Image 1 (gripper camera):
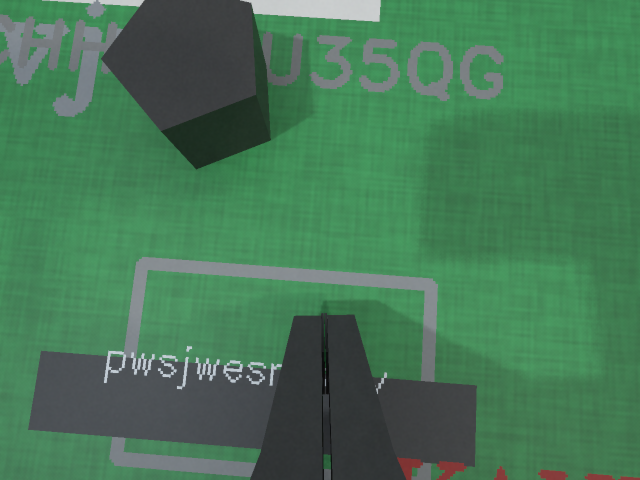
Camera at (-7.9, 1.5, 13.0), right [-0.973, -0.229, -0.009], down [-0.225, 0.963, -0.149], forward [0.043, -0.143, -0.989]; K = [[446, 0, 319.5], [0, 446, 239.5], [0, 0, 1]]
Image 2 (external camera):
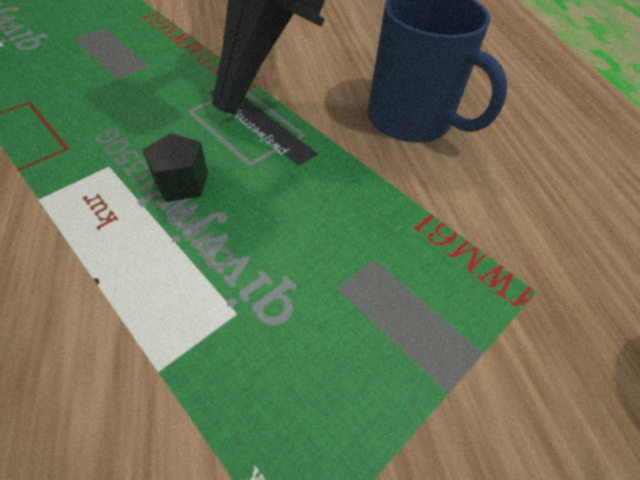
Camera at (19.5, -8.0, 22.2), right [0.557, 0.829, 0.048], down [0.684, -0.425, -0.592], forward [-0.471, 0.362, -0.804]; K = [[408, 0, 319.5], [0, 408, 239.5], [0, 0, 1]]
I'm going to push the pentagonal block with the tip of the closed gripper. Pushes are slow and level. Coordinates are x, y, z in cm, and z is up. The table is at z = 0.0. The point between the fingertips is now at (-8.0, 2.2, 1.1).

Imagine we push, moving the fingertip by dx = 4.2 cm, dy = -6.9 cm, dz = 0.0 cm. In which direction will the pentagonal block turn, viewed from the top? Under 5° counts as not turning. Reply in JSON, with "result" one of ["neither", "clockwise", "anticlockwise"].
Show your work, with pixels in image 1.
The push goes from (324, 333) to (236, 62).
In image 1, it goes mostly up.
The center of mass is at (201, 83). Projected to the push's height, it's at (205, 89).
The push's line passes right of the center of mass.
Pushing up, right of the center of mass, turns it counterclockwise.
Answer: {"result": "anticlockwise"}
